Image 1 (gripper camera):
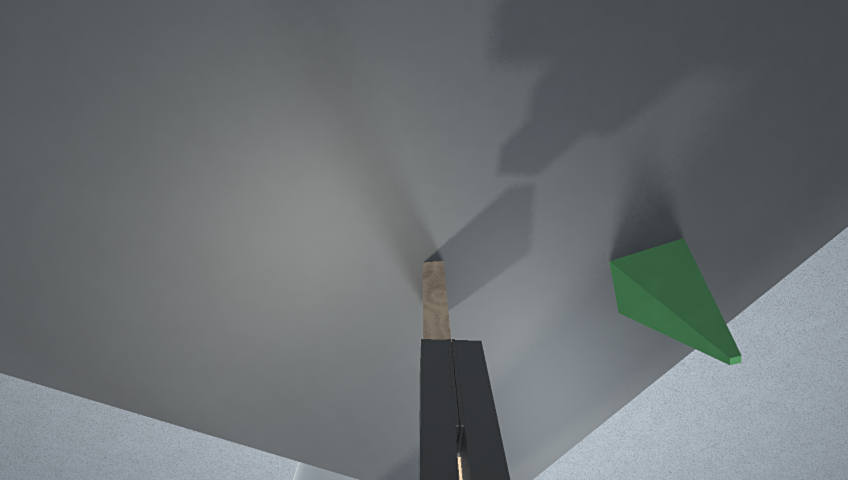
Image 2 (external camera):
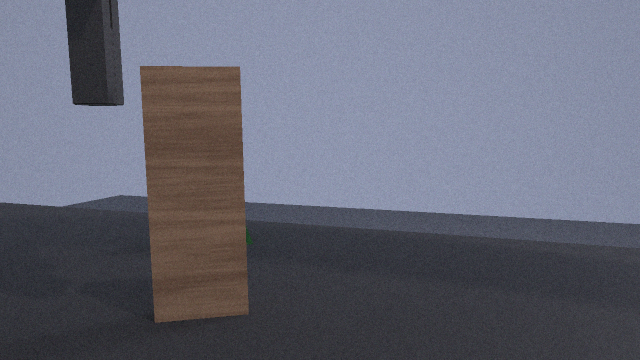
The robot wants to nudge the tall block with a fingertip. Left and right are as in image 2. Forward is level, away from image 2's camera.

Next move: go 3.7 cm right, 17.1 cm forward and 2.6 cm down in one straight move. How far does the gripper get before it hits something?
All the way
